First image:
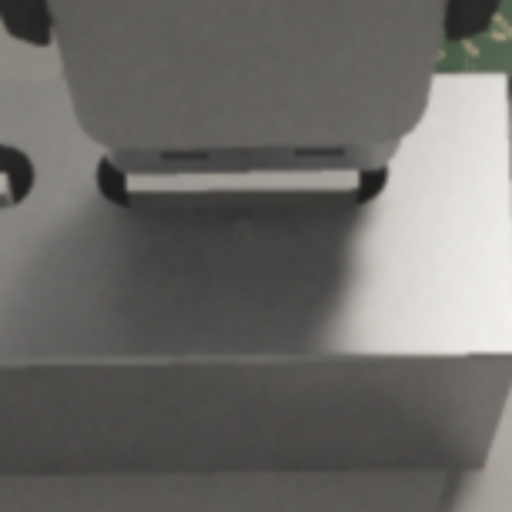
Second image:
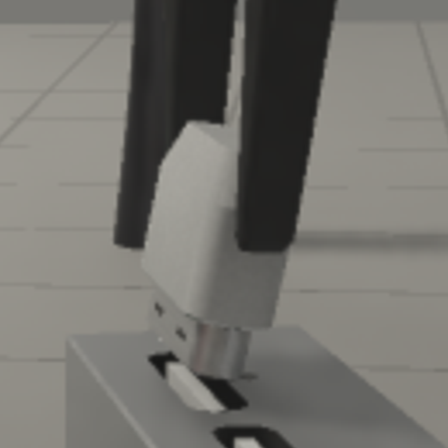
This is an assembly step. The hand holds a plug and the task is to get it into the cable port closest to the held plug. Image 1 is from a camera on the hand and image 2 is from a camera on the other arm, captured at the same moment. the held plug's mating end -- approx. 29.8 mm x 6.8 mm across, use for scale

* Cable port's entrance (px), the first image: (242, 173)
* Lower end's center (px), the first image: (252, 138)
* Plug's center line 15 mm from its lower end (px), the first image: (248, 15)
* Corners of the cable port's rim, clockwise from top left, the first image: (97, 143), (386, 139), (388, 204), (97, 207)
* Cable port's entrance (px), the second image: (196, 380)
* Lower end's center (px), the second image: (191, 349)
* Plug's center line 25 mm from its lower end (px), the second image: (234, 148)
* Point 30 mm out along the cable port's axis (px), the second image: (200, 135)
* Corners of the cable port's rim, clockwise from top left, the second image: (142, 353), (198, 351), (255, 409), (193, 412)
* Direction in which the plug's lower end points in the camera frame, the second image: [-0.17, 0.95, 0.27]
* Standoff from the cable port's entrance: 3.7 mm
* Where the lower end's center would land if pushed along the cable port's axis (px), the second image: (191, 378)
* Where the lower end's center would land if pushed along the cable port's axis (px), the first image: (252, 170)
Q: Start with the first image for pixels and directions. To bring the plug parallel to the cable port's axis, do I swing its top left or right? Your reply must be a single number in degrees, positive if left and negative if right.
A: -1
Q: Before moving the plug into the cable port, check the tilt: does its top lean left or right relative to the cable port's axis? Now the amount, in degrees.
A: Left, 1 deg
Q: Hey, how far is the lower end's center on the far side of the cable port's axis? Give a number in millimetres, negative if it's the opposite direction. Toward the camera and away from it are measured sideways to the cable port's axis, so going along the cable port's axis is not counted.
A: 0.4
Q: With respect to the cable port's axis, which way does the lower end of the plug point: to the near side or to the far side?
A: Far side
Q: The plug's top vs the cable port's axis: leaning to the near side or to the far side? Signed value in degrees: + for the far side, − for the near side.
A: -11
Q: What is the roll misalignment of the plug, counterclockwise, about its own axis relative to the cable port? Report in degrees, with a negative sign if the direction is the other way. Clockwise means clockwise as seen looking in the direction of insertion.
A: 0
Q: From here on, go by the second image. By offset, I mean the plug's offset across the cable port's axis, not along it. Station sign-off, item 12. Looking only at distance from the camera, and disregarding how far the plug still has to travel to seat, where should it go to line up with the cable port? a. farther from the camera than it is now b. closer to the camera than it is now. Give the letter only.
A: b
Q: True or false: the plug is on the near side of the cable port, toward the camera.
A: False
